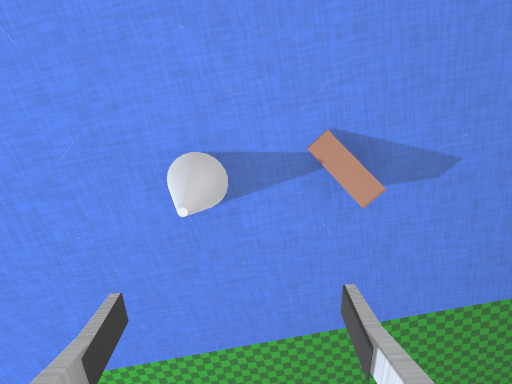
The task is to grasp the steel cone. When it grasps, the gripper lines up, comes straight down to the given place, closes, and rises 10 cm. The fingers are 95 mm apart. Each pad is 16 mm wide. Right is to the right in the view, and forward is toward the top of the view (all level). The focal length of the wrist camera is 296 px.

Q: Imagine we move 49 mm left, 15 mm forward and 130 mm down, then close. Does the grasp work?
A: No.

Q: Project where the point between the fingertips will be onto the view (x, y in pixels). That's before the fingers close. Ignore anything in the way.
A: [181, 178]

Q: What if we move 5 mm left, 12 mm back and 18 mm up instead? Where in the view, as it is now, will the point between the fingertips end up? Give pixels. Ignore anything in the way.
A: [219, 360]

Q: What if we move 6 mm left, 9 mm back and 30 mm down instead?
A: [225, 277]
